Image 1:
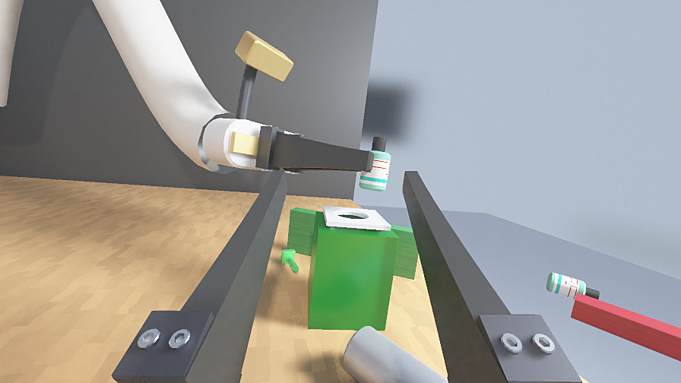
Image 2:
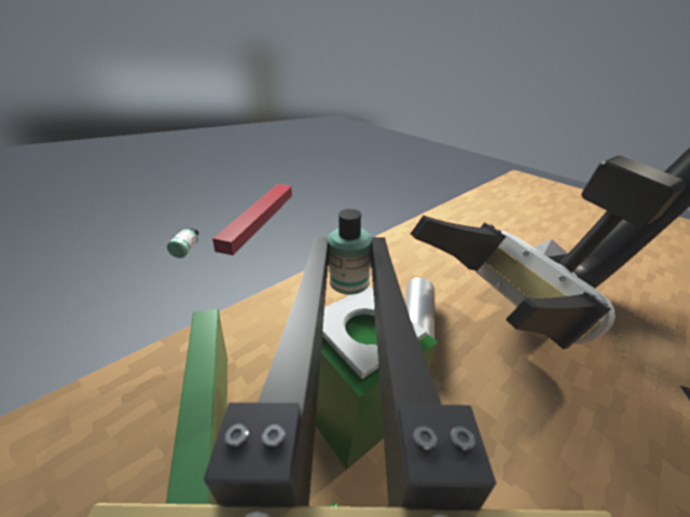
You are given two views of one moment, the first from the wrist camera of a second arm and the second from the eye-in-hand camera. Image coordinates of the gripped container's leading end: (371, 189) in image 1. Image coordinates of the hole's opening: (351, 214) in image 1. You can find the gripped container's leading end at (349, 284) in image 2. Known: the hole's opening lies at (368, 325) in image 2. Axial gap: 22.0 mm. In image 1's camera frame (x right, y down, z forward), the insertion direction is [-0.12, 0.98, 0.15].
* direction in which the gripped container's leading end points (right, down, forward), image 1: [-0.15, 0.99, 0.07]
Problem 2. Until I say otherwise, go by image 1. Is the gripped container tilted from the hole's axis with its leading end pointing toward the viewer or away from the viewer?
toward
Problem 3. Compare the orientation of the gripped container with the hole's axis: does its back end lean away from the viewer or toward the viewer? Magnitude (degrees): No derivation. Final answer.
5° away
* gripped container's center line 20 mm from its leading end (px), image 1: (375, 166)
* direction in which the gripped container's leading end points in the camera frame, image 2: [0.01, 0.82, 0.57]
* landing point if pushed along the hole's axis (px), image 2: (346, 312)
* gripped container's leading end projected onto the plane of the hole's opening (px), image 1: (368, 214)
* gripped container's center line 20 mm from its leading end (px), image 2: (349, 255)
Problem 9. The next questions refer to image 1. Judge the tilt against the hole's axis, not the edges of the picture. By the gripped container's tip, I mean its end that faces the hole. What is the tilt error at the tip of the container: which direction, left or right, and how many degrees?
Left, 2°
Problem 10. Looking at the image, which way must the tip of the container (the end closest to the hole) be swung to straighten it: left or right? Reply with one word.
right
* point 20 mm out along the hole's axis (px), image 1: (354, 191)
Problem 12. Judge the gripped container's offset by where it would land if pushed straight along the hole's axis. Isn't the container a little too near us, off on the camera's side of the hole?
No
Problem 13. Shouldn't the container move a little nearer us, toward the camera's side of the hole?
Yes
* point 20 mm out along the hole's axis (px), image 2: (372, 299)
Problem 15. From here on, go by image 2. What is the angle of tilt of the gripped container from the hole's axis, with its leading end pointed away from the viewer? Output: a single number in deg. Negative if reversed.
1
